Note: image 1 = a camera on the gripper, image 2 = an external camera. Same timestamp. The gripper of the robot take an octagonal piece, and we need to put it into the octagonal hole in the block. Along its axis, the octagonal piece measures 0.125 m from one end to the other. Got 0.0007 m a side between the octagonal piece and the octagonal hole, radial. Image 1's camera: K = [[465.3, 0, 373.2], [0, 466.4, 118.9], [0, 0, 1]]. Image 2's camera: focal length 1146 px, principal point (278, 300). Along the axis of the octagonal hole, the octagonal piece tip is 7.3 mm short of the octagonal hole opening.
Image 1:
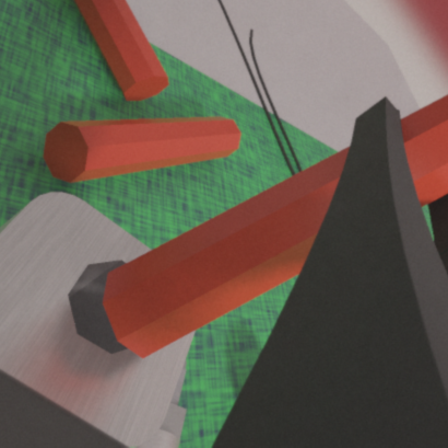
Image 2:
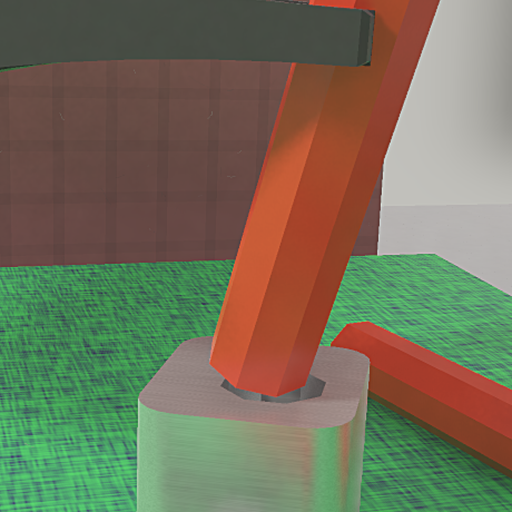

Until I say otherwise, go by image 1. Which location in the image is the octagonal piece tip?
(135, 310)
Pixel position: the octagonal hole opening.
(116, 303)
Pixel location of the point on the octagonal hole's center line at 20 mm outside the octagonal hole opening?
(157, 275)
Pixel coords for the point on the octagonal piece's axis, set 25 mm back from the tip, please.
(207, 272)
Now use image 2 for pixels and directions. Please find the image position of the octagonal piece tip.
(258, 362)
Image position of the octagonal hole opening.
(273, 384)
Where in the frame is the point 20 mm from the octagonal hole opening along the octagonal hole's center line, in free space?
(276, 318)
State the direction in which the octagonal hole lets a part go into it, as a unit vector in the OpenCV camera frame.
[-0.05, 0.96, 0.27]
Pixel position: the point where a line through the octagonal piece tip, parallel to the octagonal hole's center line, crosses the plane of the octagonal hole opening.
(257, 386)
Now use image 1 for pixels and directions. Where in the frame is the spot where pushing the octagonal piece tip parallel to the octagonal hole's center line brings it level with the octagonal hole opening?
(120, 320)
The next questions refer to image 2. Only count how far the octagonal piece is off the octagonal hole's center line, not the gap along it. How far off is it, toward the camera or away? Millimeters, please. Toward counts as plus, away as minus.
+2.9 mm
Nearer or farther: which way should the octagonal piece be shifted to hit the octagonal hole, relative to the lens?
Farther
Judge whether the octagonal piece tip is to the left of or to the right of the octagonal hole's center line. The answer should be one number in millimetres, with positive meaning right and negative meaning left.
-4.7
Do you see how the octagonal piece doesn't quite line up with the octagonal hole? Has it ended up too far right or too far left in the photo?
It's ended up too far left.
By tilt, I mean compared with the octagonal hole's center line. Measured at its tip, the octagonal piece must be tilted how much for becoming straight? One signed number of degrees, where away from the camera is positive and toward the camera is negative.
-17°
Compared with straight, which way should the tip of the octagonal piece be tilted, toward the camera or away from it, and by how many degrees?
Toward the camera, 17°
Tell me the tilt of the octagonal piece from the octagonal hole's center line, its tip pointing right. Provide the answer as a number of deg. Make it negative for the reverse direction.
-12
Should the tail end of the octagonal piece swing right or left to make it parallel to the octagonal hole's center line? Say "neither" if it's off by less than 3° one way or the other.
left
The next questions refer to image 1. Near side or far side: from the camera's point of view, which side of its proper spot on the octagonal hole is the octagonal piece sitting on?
Near side
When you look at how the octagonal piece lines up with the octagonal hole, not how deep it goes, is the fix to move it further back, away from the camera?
Yes
